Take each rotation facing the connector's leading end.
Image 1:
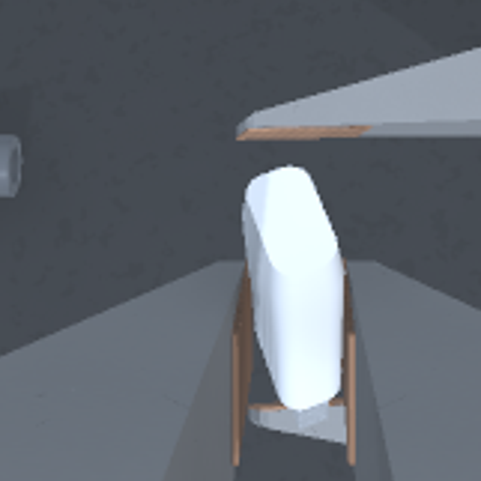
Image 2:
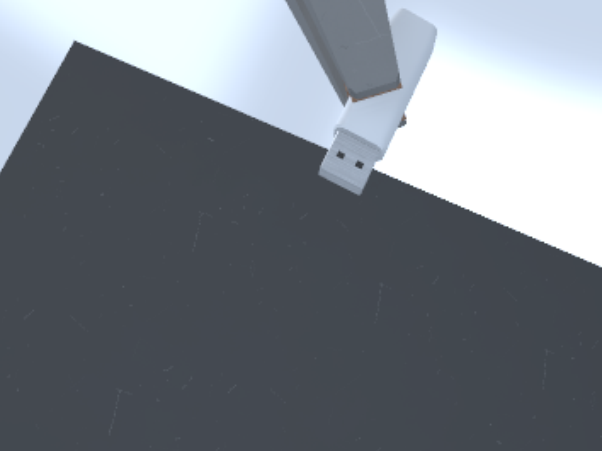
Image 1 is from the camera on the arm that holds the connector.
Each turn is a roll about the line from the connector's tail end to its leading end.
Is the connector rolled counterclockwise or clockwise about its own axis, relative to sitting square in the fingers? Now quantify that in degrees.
clockwise, 20.5°
